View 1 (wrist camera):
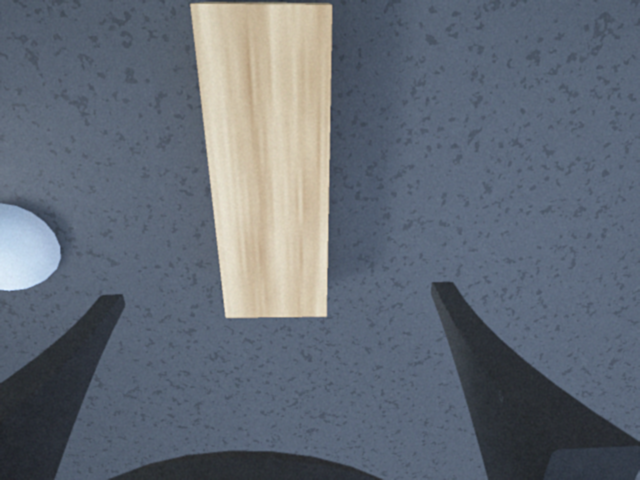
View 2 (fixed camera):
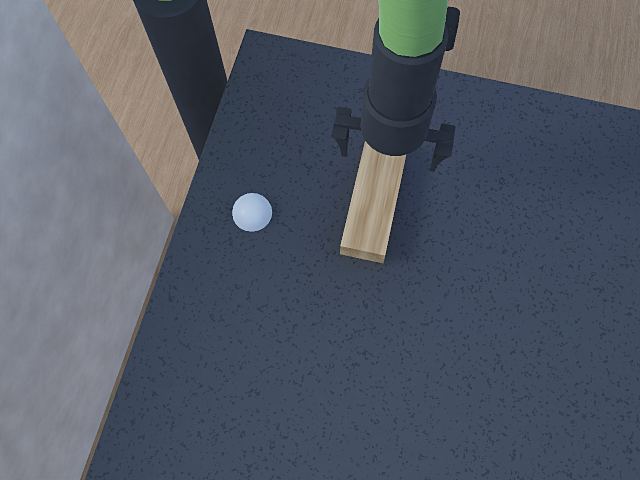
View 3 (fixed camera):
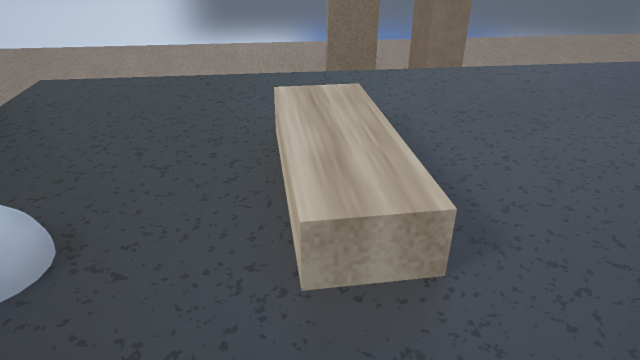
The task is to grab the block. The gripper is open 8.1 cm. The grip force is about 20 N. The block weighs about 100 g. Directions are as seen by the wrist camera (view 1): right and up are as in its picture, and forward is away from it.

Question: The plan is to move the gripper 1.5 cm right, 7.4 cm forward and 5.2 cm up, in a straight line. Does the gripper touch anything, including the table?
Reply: Yes
